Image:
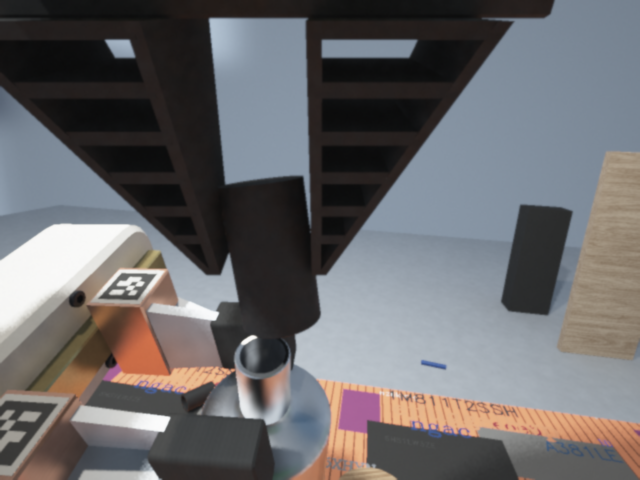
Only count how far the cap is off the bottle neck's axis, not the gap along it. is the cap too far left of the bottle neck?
no
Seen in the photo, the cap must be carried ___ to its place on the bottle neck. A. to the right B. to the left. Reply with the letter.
B
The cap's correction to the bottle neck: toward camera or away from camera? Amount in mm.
Toward camera, 3 mm.
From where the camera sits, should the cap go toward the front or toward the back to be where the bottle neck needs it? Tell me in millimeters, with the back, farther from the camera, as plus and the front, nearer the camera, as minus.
-3 mm
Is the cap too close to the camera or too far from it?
Too far
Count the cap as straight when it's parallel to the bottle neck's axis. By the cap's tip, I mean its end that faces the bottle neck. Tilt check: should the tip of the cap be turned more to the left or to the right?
left
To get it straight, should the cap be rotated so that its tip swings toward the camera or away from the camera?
Away from the camera
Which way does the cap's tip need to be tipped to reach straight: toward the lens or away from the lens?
Away from the lens, by 20°.
